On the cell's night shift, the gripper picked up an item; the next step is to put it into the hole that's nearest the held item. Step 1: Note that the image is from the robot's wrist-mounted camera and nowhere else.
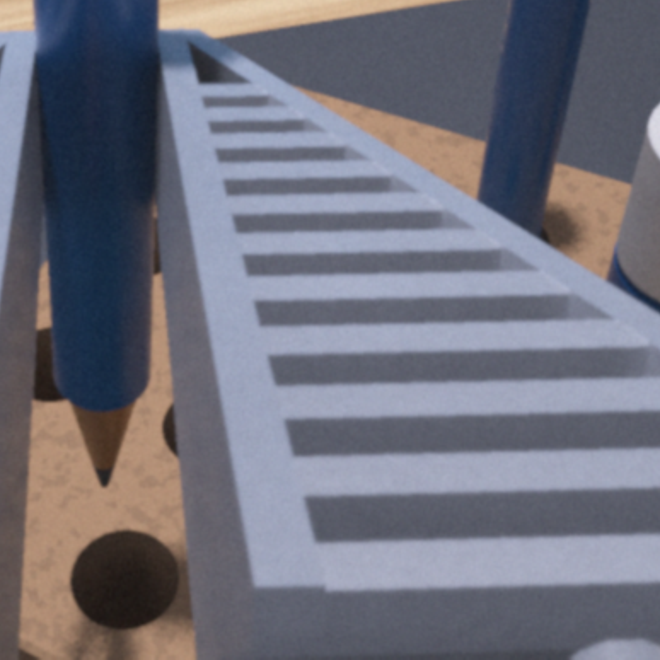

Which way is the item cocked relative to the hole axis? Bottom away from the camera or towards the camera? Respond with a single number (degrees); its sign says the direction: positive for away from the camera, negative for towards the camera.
1
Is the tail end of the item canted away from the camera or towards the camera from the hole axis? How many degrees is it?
towards, 1°
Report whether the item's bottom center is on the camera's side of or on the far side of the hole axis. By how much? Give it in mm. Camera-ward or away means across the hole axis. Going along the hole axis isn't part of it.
0 mm
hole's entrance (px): (124, 578)
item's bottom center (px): (104, 484)
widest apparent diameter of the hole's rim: 110 px
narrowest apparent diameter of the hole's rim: 99 px
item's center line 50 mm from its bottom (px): (99, 199)
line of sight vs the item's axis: 33°
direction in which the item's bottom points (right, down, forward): [-0.01, 0.72, 0.69]
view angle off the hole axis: 29°
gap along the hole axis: 23 mm
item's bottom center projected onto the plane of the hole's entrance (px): (116, 578)
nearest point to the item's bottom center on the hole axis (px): (113, 484)
